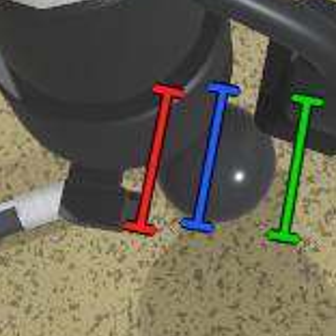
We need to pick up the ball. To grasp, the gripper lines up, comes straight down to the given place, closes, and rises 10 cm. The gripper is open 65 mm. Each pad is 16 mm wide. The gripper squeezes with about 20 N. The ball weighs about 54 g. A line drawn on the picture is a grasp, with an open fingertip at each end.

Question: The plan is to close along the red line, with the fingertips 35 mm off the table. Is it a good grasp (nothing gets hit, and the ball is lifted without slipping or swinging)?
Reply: No
